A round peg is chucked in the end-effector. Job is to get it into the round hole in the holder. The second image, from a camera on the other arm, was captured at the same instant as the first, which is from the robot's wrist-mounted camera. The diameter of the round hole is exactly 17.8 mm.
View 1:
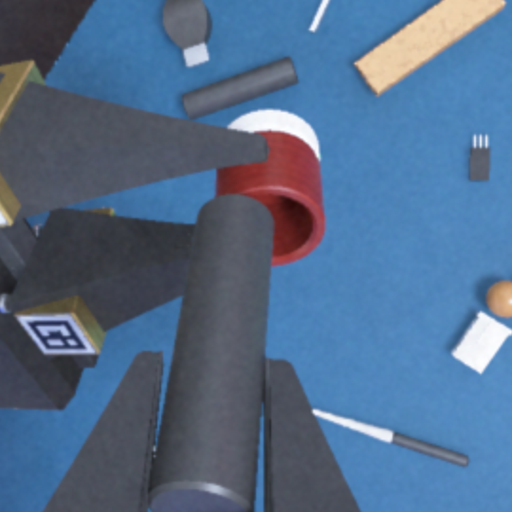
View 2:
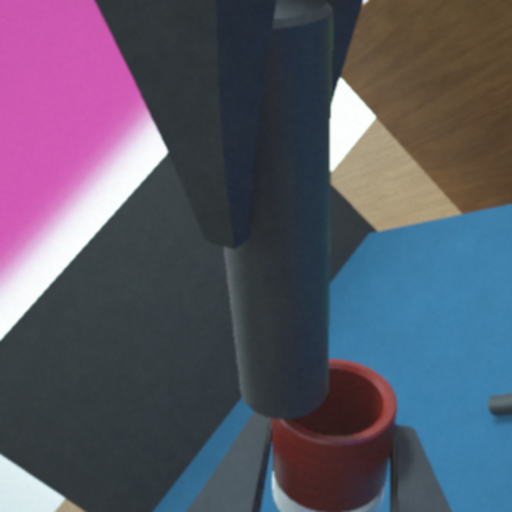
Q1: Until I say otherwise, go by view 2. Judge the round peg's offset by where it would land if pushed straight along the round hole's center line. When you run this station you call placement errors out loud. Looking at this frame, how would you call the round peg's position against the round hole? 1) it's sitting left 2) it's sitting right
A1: 1
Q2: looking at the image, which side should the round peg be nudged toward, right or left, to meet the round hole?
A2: right
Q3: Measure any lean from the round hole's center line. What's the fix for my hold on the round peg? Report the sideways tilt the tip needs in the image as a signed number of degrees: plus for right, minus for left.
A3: -2°
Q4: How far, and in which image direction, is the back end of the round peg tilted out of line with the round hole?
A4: 2° to the left
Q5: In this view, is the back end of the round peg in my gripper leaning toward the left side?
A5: Yes
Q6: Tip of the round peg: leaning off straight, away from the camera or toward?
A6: Away
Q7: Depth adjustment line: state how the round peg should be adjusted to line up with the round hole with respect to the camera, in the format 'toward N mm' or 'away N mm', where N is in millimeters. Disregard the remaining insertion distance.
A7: away 3.9 mm
